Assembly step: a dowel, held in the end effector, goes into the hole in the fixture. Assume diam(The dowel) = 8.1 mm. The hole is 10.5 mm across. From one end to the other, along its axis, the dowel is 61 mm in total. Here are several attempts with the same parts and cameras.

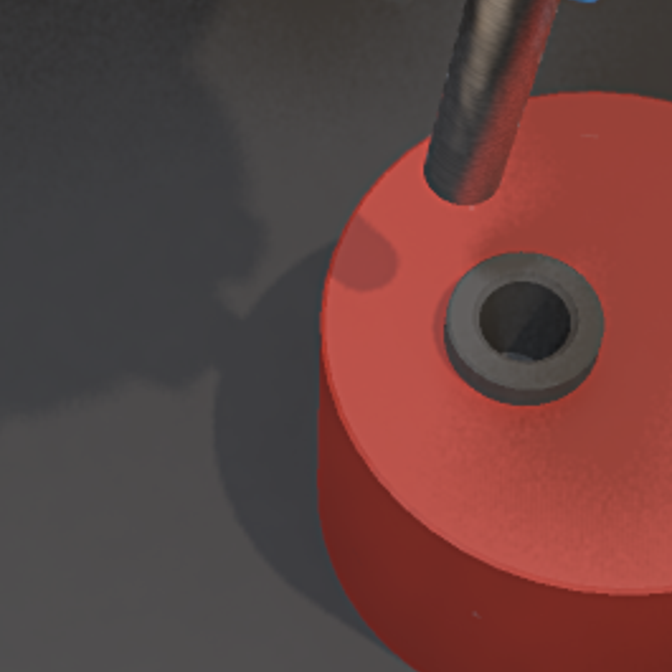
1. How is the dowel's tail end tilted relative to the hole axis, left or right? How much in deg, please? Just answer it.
right, 4.6 deg

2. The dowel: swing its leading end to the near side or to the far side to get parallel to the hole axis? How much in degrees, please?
far side, 1.7 deg

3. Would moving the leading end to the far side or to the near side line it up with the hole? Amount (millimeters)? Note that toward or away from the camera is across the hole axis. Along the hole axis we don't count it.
near side, 1.4 mm
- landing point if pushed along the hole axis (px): (445, 293)
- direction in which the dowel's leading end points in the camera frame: [-0.07, 0.44, 0.89]

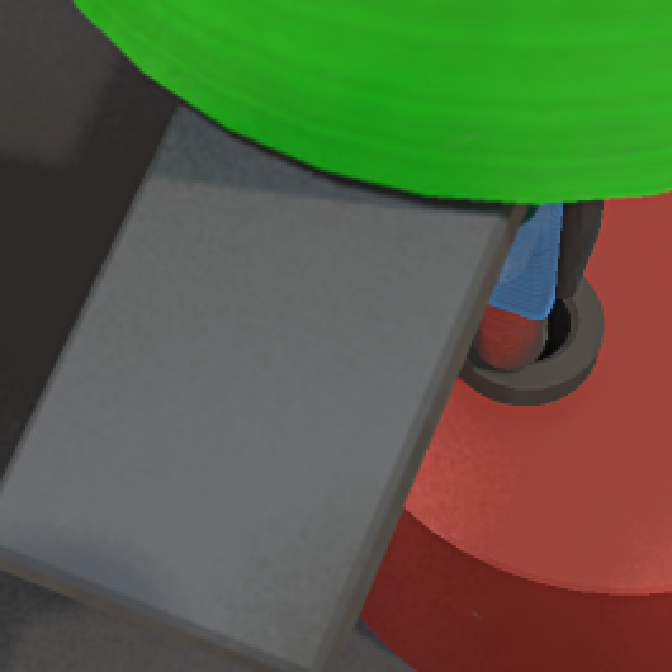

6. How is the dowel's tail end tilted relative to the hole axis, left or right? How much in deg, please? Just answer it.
left, 3.5 deg

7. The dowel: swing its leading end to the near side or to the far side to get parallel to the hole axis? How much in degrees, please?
near side, 8.9 deg

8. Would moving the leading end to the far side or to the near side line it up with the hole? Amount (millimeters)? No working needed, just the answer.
far side, 3.8 mm
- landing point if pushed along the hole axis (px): (507, 344)
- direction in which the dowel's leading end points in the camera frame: [0.12, 0.30, 0.95]

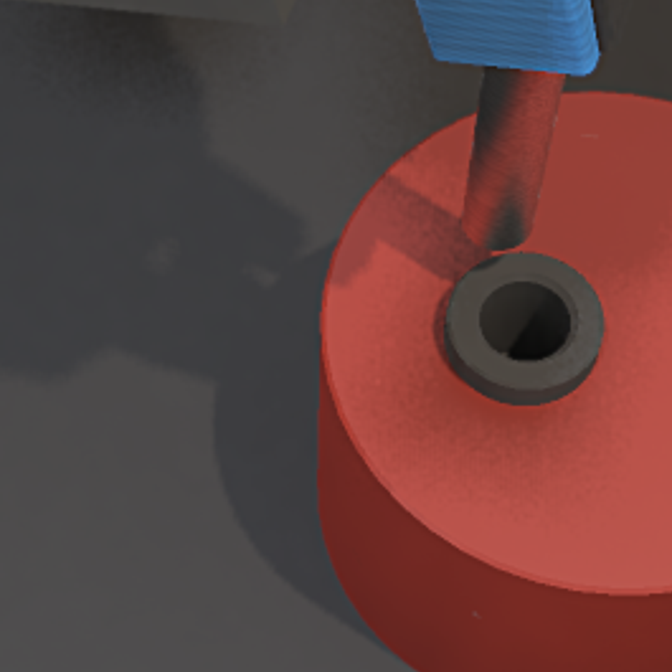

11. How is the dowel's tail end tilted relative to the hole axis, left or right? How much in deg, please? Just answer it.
0.0 deg

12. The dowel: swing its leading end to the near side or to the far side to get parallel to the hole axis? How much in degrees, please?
0.0 deg

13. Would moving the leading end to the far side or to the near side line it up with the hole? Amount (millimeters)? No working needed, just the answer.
near side, 7.6 mm
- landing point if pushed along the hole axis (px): (491, 252)
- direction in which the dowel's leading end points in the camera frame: [0.02, 0.43, 0.90]

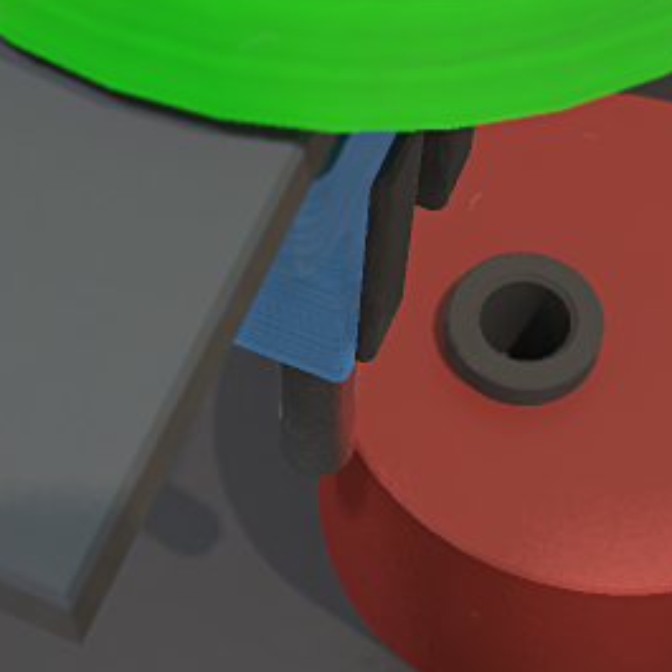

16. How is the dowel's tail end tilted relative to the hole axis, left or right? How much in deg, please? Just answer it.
left, 0.1 deg

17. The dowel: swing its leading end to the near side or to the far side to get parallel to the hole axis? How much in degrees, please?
near side, 0.3 deg

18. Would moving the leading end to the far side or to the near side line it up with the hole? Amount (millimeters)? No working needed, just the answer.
far side, 19.5 mm
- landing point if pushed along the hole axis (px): (317, 447)
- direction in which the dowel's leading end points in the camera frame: [0.02, 0.43, 0.90]

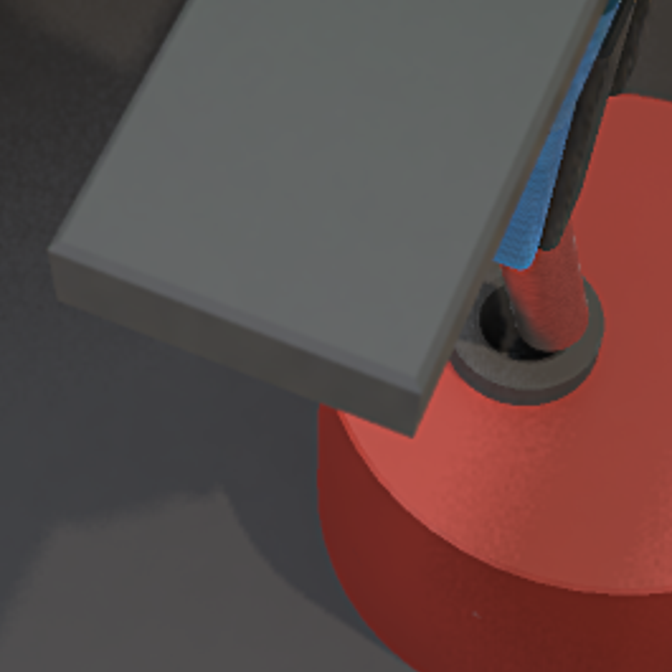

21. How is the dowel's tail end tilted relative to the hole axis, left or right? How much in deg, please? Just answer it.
left, 11.1 deg

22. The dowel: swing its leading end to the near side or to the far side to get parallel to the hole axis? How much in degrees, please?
near side, 7.0 deg

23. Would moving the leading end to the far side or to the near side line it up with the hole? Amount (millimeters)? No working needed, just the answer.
far side, 1.5 mm
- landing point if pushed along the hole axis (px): (548, 334)
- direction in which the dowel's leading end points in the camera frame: [0.24, 0.36, 0.90]

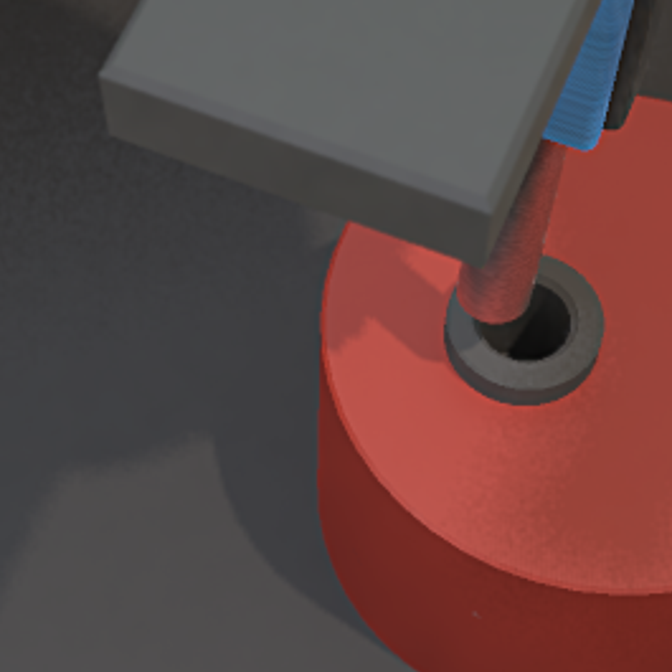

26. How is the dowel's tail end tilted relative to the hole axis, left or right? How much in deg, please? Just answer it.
right, 0.7 deg

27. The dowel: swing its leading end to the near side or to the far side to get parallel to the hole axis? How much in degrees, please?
far side, 3.4 deg

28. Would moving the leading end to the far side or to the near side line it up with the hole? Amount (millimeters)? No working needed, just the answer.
far side, 4.0 mm
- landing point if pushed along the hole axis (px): (484, 340)
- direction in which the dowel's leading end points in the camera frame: [-0.01, 0.48, 0.88]
